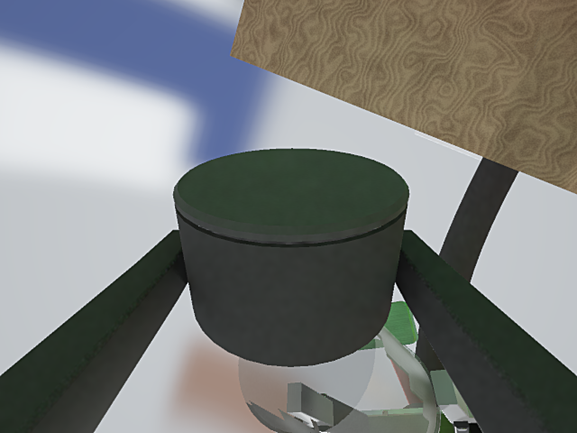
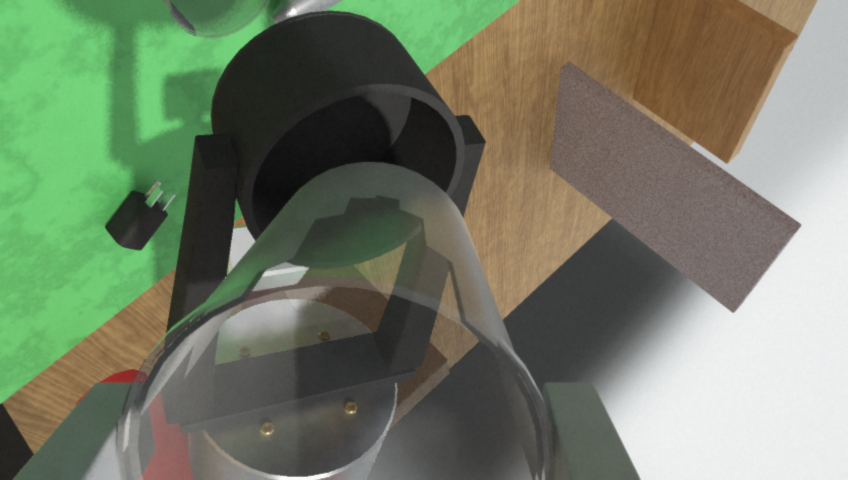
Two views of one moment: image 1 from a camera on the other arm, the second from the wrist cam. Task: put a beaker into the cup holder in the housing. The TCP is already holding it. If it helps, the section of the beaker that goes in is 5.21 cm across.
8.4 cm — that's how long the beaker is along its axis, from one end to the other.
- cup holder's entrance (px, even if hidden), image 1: [291, 285]
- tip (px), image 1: [301, 347]
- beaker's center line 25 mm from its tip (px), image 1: [327, 368]
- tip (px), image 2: [372, 258]
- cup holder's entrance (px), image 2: [359, 185]
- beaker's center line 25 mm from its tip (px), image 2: [365, 301]
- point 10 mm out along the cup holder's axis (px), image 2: [371, 208]
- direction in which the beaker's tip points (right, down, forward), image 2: [0.00, -0.37, 0.93]
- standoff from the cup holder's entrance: 22 mm
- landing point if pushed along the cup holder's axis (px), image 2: [344, 203]
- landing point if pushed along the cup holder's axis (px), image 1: [301, 297]

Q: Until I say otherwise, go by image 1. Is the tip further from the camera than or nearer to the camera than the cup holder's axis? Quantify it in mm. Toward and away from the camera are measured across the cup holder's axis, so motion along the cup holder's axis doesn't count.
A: nearer, 6 mm

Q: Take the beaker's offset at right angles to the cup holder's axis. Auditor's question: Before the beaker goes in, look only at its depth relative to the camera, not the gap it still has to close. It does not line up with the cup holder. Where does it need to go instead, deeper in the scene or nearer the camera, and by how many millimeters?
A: Deeper in the scene, 6 mm

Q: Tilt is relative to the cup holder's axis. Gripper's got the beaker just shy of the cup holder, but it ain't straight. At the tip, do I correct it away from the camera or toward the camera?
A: Away

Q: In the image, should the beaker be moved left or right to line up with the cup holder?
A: Left

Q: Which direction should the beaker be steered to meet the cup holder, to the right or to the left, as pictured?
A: It should be steered to the left.

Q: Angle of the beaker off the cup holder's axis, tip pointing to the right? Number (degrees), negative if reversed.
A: -26

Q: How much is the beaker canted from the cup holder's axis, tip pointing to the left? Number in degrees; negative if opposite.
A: 26

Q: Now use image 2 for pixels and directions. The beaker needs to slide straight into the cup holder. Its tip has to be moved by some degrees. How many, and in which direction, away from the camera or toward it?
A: 32 degrees, toward the camera.

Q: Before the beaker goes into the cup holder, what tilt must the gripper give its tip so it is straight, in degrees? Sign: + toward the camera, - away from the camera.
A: +32°
